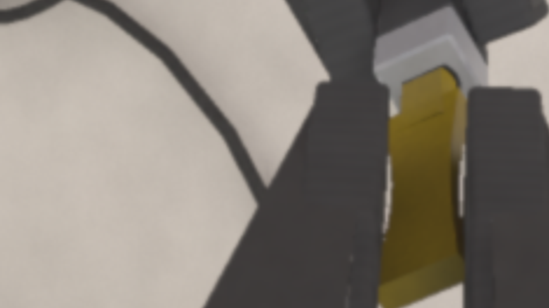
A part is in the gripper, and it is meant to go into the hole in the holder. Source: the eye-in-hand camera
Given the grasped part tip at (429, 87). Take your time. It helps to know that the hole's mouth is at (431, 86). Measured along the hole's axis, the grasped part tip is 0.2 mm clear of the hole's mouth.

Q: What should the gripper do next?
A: It's lined up and straight, so guide it straight in.
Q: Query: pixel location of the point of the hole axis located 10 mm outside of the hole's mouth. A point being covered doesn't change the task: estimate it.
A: (429, 146)
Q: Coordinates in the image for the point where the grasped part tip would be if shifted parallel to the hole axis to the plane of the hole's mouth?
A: (429, 86)
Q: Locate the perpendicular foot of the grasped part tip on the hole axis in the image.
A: (431, 87)
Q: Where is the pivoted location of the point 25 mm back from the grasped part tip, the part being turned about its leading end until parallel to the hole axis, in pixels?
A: (423, 252)
